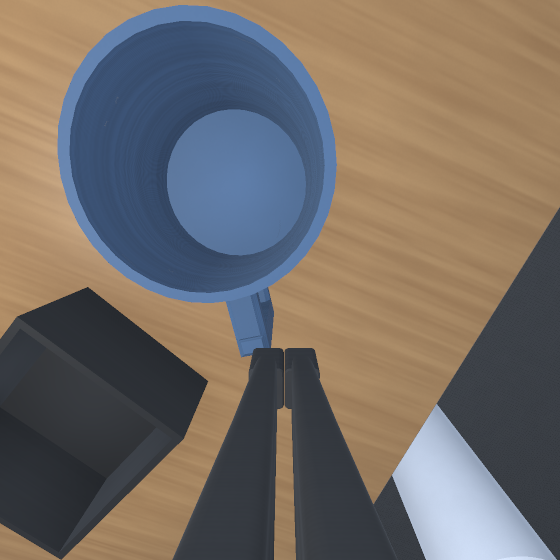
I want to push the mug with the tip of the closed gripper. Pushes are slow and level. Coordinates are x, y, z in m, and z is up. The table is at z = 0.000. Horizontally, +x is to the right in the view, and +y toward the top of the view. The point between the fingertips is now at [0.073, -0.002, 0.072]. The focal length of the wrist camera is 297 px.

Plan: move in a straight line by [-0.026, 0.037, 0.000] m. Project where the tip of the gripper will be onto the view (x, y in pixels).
[206, 267]

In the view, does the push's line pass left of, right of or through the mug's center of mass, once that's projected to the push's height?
Left of it

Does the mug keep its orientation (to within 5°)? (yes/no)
no

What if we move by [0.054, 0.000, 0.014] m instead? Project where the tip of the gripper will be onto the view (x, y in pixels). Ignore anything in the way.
[453, 389]

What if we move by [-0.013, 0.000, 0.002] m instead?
[248, 368]
